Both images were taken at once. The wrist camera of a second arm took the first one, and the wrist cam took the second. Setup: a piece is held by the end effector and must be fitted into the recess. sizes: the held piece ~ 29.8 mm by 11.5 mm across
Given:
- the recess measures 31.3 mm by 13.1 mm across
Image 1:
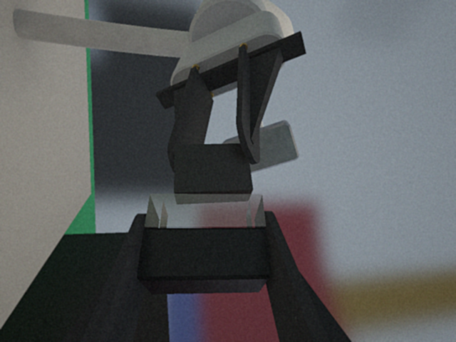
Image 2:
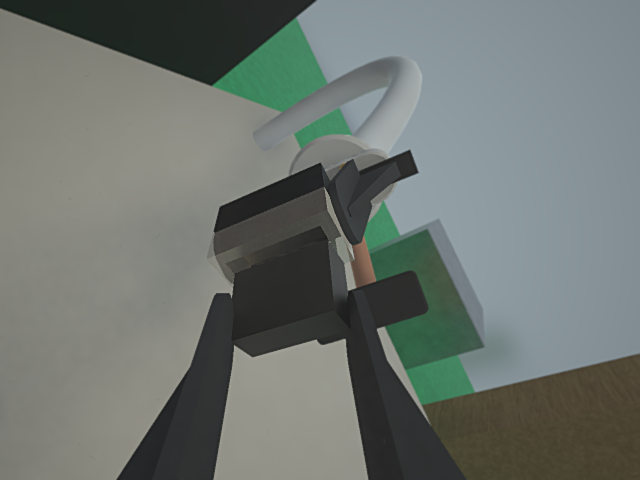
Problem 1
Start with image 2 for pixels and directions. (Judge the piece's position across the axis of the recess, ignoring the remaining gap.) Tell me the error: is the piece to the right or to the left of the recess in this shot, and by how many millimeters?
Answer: To the right, 2 millimeters
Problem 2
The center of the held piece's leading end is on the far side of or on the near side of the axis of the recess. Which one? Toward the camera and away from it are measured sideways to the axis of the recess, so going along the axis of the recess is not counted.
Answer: Near side
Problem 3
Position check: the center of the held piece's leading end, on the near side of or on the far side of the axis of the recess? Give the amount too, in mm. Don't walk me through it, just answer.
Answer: 1 mm to the near side
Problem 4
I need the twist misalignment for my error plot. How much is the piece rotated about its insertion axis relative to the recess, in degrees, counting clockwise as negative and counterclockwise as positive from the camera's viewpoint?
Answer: 2°
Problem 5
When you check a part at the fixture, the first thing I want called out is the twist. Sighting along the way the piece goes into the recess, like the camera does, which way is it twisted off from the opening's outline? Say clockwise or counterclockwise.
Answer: counterclockwise
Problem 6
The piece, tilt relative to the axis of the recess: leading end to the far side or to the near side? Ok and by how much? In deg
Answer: 8° to the near side
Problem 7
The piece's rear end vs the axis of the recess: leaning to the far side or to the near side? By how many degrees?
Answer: 8° to the far side
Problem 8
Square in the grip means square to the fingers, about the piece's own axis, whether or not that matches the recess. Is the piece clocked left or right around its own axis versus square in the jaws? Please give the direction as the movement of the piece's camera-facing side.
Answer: Left
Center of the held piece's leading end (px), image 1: (213, 197)
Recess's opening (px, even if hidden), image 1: (207, 208)
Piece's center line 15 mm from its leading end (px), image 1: (211, 164)
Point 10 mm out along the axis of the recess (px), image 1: (207, 185)
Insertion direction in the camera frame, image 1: [0.03, 0.81, -0.58]
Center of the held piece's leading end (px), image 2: (289, 267)
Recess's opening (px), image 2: (281, 259)
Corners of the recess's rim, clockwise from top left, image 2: (225, 263), (320, 225), (337, 256), (248, 289)
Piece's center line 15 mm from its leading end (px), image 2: (289, 312)
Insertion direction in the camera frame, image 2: [-0.06, -0.64, 0.77]
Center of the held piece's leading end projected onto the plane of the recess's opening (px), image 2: (289, 256)
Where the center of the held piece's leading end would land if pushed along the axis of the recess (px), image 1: (213, 208)
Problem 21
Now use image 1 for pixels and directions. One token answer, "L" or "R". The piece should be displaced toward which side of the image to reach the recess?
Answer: L
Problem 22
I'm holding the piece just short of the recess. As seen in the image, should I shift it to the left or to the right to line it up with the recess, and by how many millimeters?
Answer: To the left, 3 mm
